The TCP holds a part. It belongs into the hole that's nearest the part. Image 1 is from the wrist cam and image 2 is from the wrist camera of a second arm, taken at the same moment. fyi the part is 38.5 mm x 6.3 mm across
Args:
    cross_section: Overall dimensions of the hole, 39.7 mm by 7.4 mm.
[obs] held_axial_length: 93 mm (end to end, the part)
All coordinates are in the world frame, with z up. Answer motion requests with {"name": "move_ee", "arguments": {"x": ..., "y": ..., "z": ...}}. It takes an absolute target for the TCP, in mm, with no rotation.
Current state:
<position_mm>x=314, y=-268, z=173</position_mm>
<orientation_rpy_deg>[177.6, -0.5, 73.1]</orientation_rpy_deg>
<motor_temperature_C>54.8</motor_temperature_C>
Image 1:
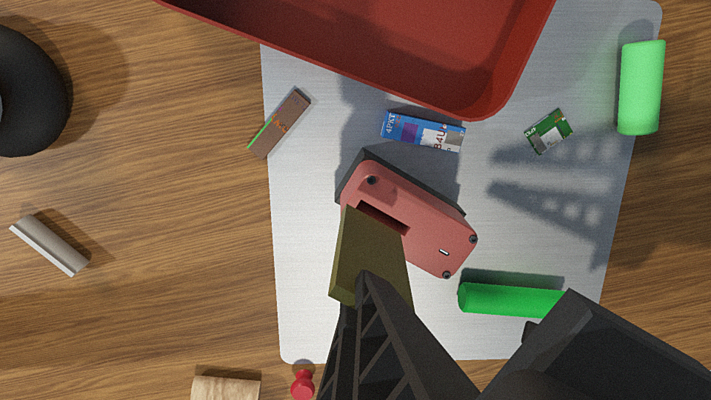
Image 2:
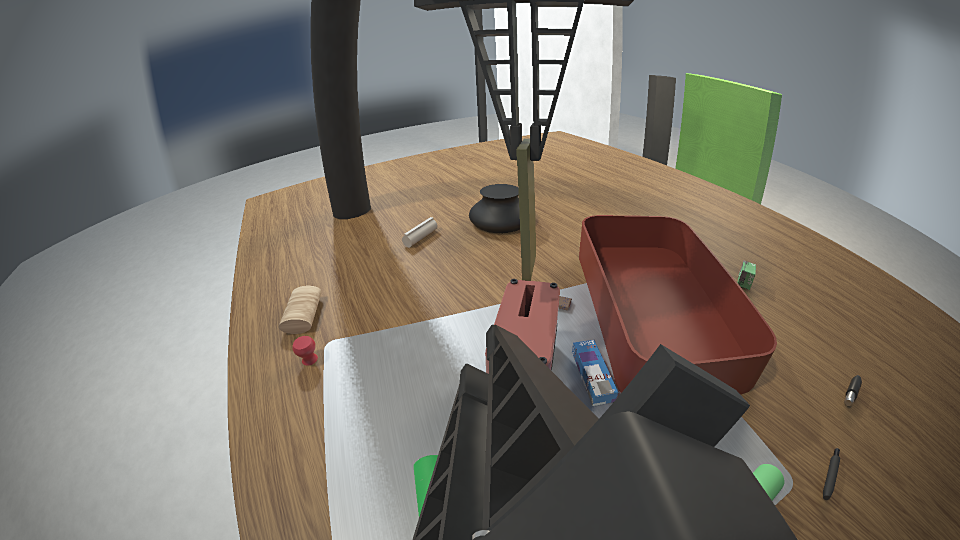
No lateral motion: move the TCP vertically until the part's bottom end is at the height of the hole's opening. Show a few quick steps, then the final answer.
Now at x=314, y=-268, z=173
Move by x=0, y=0, z=-22
x: 314 + 0 = 314
y: -268 + 0 = -268
z: 173 - 22 = 151
=> {"name": "move_ee", "arguments": {"x": 314, "y": -268, "z": 151}}
